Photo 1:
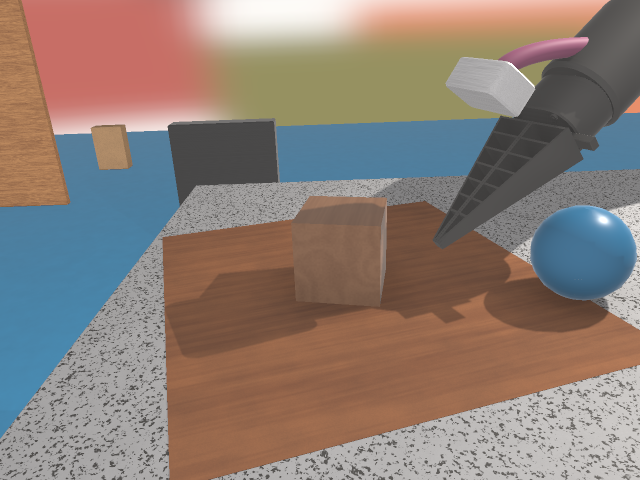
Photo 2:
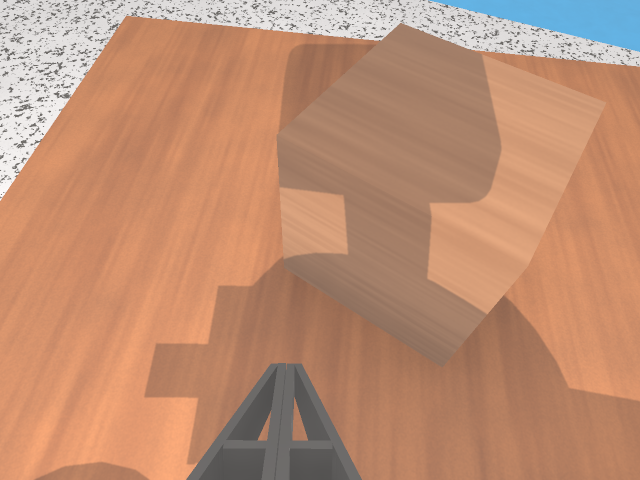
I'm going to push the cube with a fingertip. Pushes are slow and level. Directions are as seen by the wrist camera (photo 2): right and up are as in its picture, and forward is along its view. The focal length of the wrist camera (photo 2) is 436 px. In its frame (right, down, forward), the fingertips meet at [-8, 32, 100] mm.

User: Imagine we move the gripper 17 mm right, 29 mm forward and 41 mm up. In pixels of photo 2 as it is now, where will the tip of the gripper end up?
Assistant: [351, 208]

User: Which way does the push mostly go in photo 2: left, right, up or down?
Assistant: up

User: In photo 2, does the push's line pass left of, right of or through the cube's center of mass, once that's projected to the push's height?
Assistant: Left of it

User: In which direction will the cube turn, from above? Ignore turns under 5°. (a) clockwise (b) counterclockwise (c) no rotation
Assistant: a
